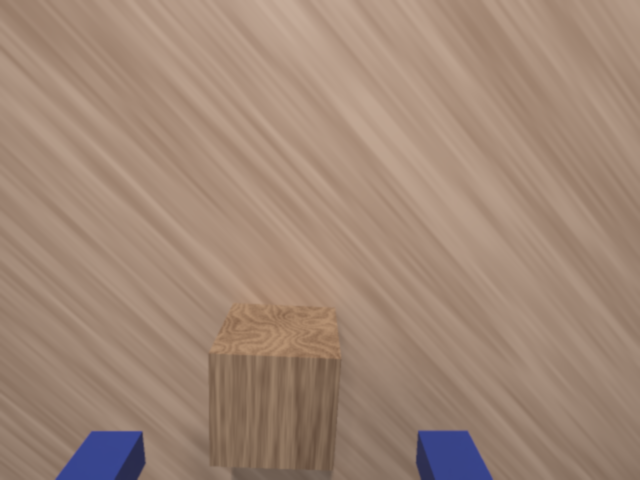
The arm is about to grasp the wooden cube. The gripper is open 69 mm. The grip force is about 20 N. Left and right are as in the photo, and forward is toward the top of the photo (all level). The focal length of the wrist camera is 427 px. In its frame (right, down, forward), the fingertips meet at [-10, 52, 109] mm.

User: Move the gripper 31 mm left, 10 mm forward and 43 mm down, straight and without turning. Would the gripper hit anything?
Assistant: Yes.
